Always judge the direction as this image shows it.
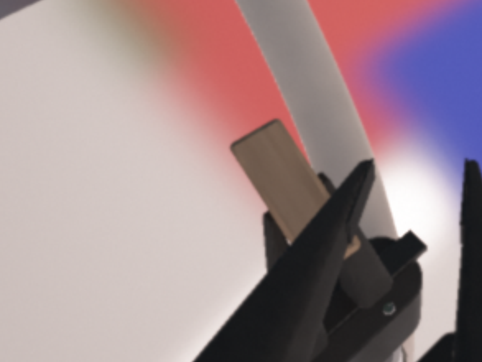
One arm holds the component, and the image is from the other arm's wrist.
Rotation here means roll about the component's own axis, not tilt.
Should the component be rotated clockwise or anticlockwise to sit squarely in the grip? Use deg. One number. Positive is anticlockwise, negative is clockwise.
4
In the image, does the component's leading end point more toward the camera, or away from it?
Toward
